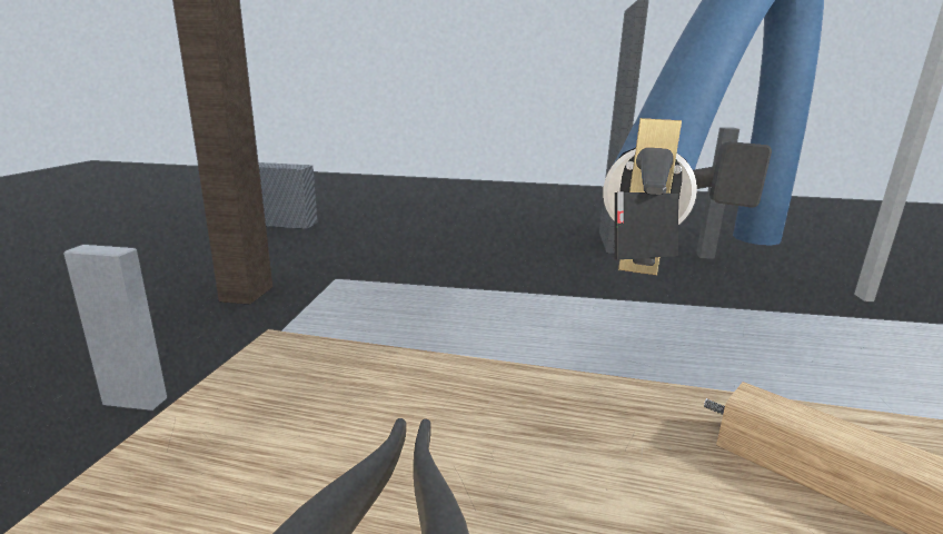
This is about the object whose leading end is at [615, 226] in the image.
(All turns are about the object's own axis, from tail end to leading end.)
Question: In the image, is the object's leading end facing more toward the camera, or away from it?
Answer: toward
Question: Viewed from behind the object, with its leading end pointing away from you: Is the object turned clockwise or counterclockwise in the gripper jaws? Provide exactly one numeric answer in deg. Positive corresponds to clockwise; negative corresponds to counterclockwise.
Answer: 11.3
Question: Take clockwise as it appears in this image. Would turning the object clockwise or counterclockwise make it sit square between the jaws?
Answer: clockwise
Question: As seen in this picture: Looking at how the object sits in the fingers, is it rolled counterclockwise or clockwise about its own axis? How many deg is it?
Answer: counterclockwise, 11.3°
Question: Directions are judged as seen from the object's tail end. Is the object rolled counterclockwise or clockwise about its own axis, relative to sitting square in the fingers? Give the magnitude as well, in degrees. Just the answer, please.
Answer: clockwise, 11.3°
